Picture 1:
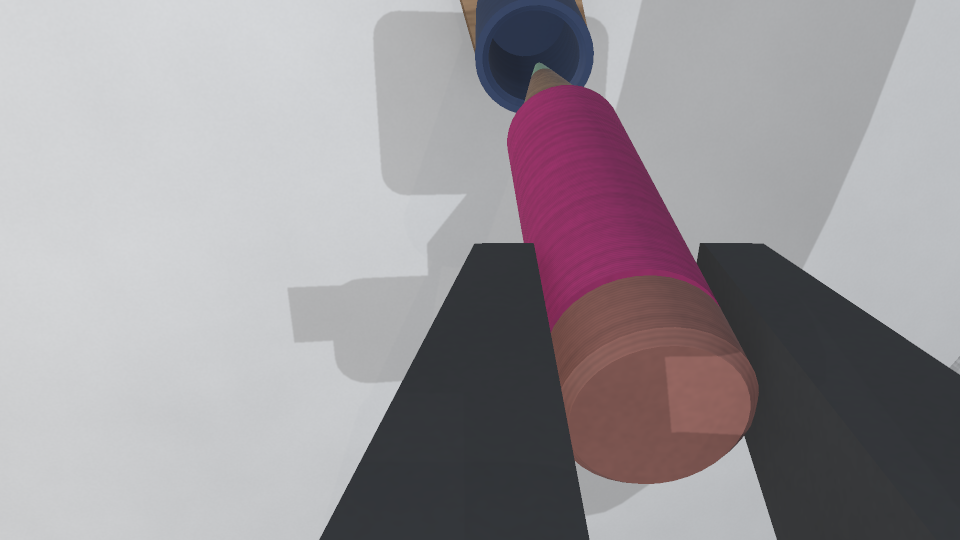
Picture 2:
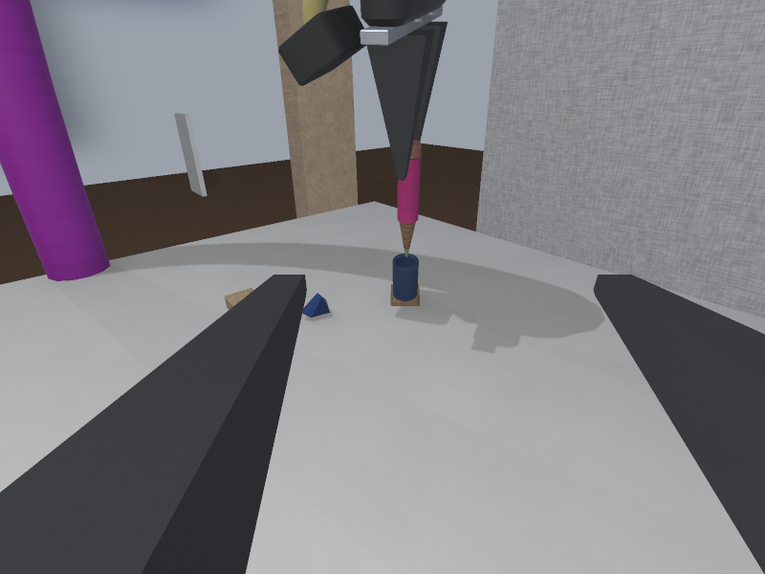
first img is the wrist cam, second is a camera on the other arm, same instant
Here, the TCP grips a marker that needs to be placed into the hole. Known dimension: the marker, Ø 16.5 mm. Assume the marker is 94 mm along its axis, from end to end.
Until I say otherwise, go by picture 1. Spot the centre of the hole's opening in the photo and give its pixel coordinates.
(534, 58)
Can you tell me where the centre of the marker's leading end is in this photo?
(539, 67)
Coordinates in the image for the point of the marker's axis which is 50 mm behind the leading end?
(578, 183)
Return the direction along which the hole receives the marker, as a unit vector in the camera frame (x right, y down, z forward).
[0.00, -0.52, 0.86]
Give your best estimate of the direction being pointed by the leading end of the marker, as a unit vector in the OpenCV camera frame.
[-0.04, -0.52, 0.86]
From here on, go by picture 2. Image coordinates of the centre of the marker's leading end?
(406, 256)
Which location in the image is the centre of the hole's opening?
(405, 260)
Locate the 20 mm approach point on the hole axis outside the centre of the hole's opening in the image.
(406, 240)
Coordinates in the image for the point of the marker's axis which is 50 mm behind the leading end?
(408, 201)
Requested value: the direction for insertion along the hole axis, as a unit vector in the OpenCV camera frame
[0.02, 0.77, 0.64]
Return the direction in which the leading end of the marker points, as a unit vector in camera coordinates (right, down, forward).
[0.01, 0.79, 0.61]
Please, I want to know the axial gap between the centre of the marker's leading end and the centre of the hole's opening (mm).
3.9 mm
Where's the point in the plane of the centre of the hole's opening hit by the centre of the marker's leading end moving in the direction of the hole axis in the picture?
(406, 260)
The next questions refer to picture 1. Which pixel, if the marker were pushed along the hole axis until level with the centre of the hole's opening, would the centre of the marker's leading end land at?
(537, 60)
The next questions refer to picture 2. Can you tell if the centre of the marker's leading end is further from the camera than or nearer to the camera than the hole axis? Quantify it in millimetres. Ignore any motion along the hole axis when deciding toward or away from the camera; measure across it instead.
further, 0.5 mm
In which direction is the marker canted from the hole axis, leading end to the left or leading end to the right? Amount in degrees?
left, 1°
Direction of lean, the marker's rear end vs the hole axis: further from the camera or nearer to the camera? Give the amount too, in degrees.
further, 2°
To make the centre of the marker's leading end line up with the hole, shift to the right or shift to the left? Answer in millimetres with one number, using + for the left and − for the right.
0.6
